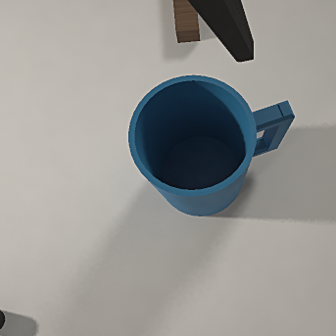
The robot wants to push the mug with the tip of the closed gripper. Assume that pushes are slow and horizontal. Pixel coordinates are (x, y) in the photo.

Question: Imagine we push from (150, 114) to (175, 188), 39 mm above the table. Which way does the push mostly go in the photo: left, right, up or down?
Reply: down

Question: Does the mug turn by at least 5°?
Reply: Yes
